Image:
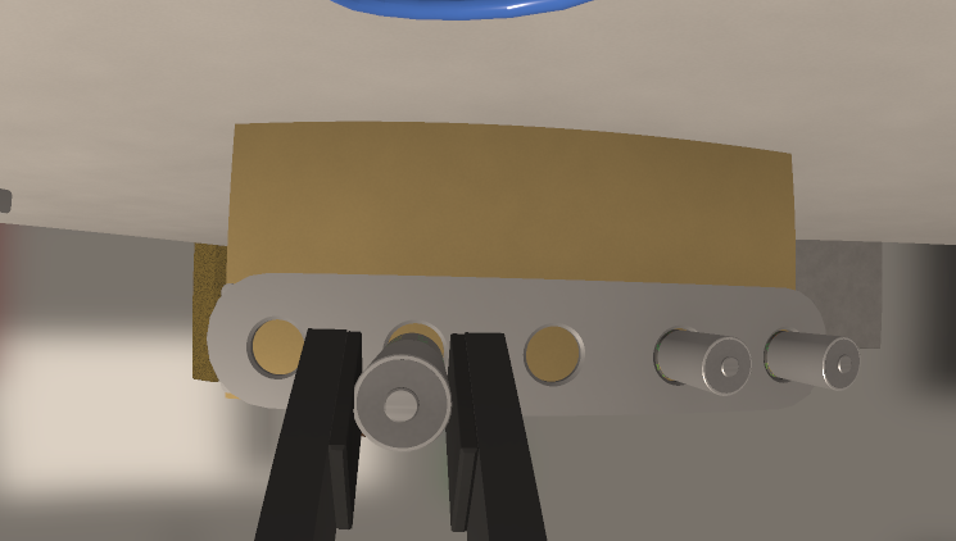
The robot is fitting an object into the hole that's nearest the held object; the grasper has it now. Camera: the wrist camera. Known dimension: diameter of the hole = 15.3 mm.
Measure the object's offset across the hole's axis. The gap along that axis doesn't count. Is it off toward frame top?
No
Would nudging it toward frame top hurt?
No
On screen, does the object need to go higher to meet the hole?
Yes
